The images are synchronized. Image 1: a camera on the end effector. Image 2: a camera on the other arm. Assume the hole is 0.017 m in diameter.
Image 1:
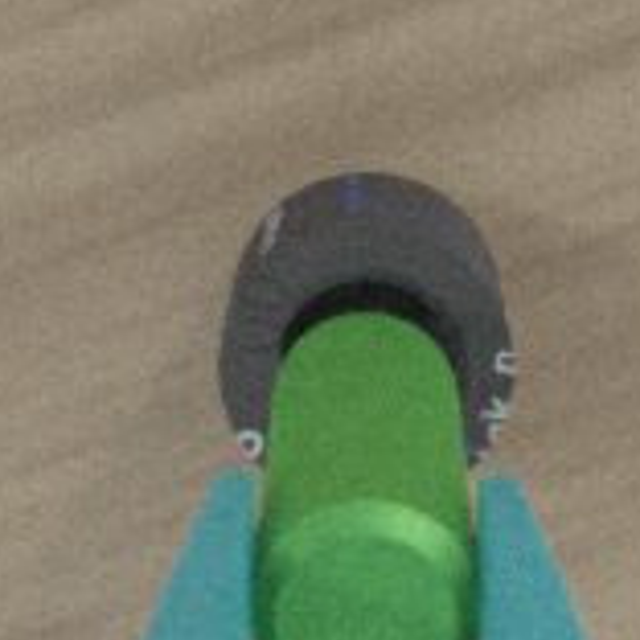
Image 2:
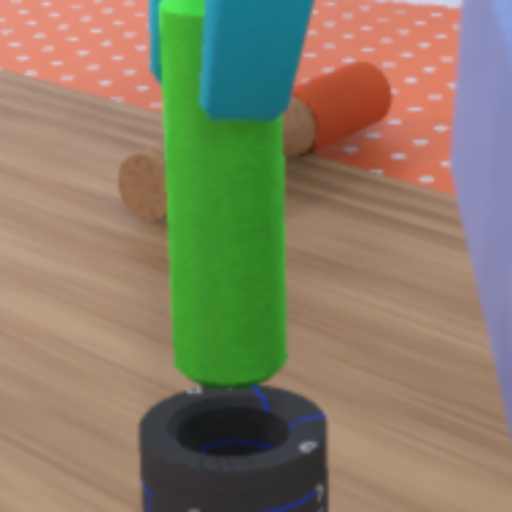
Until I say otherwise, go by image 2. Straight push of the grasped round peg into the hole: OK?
Yes. It's lined up and straight, so push it straight in.
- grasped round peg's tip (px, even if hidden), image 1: (365, 396)
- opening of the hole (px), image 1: (366, 371)
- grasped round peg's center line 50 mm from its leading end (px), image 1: (366, 588)
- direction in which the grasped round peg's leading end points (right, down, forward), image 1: [0.01, -0.35, 0.94]
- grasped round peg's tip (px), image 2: (231, 370)
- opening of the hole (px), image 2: (232, 425)
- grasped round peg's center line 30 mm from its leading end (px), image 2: (224, 175)
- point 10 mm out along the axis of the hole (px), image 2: (231, 363)
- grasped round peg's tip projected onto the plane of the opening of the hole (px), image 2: (232, 425)
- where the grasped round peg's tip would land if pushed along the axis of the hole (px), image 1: (365, 370)
